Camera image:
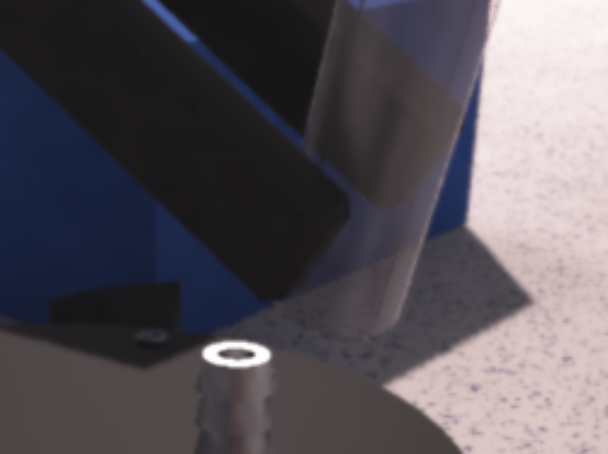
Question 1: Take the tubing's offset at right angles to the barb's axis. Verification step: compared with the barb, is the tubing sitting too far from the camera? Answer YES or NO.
NO

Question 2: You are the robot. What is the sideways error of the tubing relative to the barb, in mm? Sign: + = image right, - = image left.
+10.7 mm

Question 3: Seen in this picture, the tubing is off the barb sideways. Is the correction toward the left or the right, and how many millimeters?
Toward the left, 10.7 mm

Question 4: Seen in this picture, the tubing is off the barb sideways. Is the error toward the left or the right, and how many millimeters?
Toward the right, 10.7 mm

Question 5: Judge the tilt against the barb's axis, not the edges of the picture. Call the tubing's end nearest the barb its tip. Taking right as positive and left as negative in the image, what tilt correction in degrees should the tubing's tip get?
10°

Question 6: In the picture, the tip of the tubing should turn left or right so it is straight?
right

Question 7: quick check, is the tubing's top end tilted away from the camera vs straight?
no

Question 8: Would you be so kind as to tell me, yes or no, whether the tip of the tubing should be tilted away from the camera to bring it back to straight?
No
